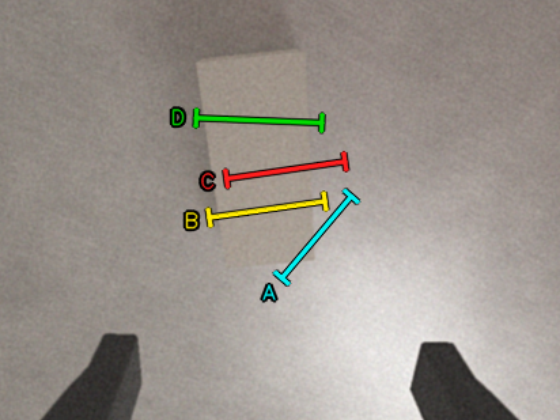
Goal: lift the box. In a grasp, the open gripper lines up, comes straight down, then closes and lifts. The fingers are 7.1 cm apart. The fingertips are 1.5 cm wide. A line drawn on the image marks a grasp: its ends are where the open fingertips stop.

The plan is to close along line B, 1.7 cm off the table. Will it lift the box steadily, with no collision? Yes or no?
Yes
